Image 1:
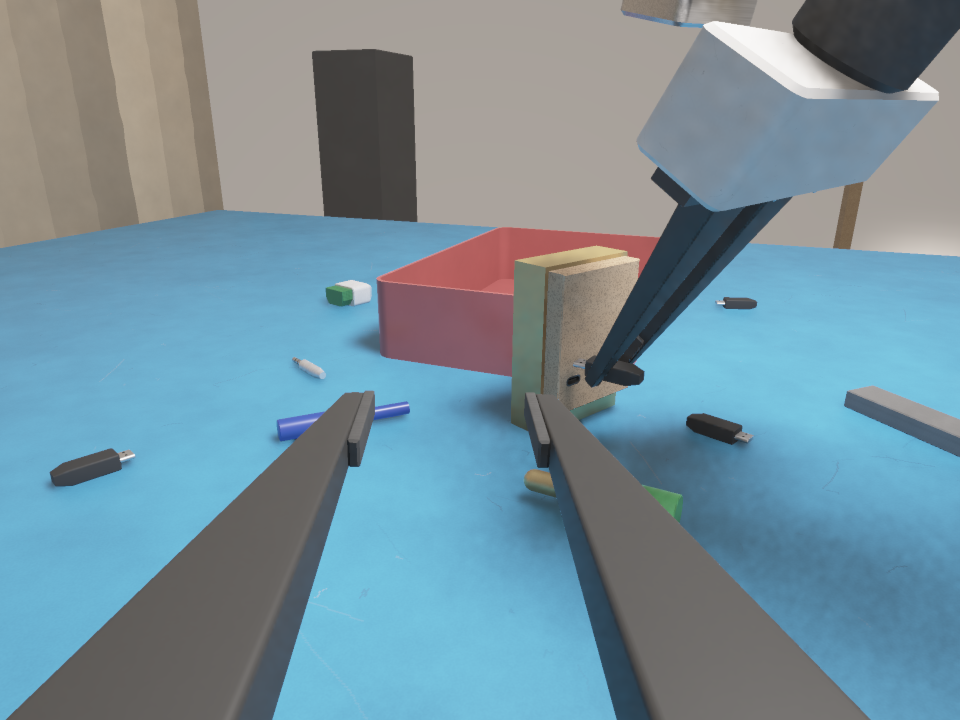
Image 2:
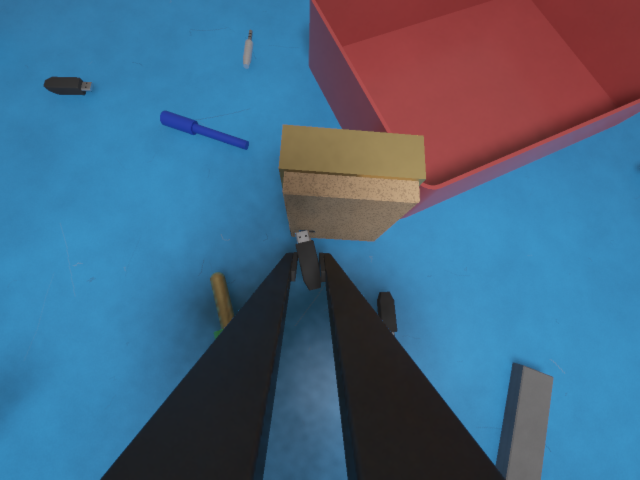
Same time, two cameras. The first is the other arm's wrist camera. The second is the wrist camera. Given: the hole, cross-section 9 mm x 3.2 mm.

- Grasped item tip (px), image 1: (576, 362)
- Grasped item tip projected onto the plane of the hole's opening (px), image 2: (302, 225)
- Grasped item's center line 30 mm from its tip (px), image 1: (633, 376)
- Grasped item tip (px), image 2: (301, 231)
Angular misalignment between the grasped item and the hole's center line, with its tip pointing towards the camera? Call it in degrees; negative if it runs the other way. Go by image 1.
+15
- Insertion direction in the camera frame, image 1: [-0.65, -0.26, 0.71]
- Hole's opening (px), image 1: (573, 380)
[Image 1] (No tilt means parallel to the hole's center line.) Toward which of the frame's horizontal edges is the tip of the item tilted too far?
Toward the bottom edge
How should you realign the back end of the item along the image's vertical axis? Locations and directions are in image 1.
Tilt it down
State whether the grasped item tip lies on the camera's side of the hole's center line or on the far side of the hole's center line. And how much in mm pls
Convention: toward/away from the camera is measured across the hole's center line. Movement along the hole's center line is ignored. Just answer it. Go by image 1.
Camera's side, 8.0 mm
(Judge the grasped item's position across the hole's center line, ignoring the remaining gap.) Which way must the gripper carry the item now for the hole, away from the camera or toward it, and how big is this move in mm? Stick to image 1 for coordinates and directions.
Away from the camera, 8.0 mm.
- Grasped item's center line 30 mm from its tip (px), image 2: (313, 282)
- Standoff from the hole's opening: 3.7 mm
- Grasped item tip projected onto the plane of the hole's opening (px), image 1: (570, 360)
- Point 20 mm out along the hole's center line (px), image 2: (305, 262)
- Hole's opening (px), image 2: (307, 231)
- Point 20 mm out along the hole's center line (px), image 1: (604, 392)
